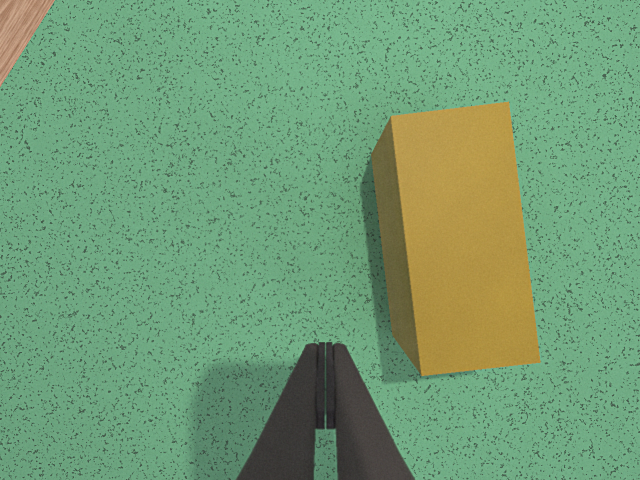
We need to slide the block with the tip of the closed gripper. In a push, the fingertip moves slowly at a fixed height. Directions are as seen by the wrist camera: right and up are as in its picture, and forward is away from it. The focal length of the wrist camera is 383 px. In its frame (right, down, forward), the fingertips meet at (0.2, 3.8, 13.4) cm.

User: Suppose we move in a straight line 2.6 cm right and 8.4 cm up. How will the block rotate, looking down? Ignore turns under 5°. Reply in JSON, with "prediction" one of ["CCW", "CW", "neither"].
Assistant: {"prediction": "CW"}
